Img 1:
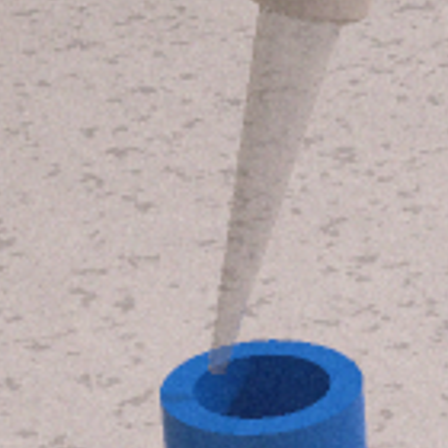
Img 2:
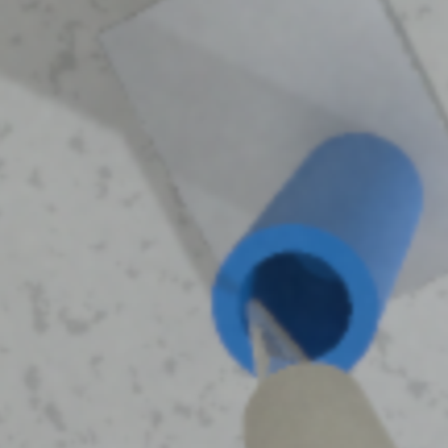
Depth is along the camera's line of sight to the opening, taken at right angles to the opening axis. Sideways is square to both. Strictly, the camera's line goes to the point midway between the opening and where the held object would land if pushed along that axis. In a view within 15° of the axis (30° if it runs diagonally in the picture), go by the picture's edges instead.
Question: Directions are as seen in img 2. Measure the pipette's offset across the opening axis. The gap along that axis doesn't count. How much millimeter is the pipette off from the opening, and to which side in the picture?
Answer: 5.1 mm to the left
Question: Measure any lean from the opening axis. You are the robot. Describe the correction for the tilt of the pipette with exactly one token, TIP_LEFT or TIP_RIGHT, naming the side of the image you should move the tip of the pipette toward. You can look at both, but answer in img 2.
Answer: TIP_RIGHT
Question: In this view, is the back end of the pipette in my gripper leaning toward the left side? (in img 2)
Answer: No
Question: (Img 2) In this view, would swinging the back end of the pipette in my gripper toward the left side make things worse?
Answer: No
